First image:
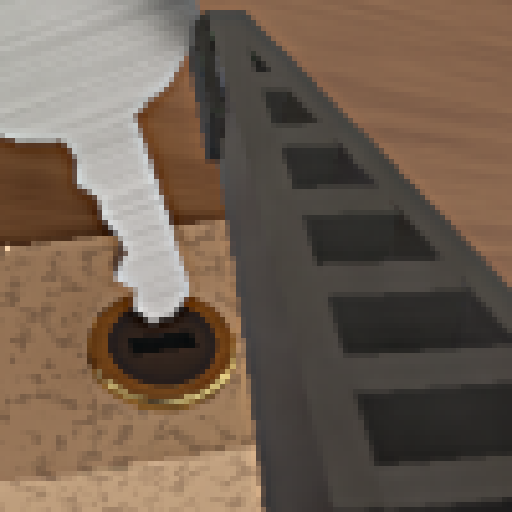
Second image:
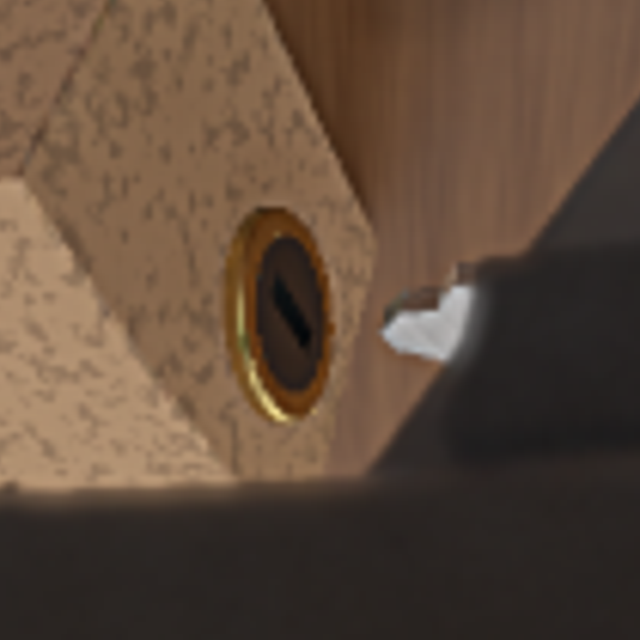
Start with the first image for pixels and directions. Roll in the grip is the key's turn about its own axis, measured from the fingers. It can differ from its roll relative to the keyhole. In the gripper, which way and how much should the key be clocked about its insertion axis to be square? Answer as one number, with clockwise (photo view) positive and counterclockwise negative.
10°
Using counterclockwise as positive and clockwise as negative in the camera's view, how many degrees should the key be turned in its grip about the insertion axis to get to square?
-10°
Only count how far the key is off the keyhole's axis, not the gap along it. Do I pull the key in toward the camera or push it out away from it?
Push it out away from the camera, 4.4 mm.
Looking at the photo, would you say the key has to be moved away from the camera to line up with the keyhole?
Yes
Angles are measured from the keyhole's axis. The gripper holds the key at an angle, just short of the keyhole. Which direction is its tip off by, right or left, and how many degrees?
Right, 16 degrees
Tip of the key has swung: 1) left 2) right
2
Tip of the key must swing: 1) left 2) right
1
